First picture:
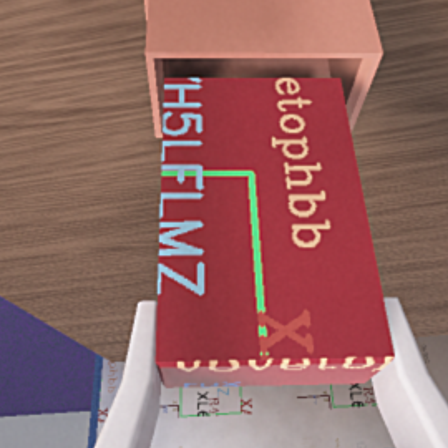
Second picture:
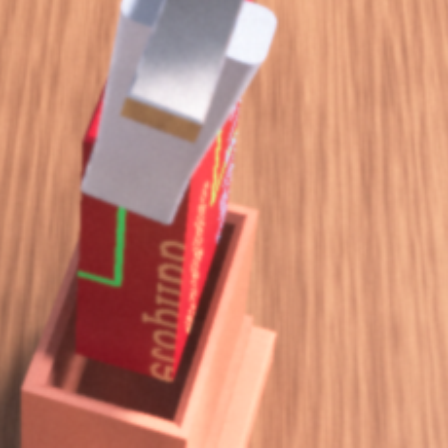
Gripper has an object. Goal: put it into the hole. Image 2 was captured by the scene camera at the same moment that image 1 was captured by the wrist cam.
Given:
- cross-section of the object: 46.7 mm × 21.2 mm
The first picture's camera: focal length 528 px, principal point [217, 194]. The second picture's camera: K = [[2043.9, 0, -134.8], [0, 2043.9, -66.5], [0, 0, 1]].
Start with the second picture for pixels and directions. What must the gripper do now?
It's lined up and straight, so push it straight in.
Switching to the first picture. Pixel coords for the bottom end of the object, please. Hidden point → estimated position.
[249, 102]
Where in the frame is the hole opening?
[258, 99]
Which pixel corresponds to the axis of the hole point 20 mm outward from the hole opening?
[263, 156]
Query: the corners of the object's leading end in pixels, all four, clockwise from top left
[168, 78], [335, 77], [321, 123], [171, 124]
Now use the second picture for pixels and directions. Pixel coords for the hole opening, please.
[143, 297]
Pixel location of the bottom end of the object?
[153, 283]
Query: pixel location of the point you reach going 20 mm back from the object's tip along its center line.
[157, 229]
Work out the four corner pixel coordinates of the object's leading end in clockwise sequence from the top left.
[138, 193], [221, 215], [168, 380], [80, 354]
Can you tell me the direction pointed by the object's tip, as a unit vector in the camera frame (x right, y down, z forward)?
[0.06, 0.69, 0.72]
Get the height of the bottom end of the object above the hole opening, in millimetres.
2 mm
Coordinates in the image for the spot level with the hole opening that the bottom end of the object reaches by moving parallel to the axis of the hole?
[152, 288]
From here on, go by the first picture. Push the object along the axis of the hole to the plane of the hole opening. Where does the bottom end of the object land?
[249, 96]
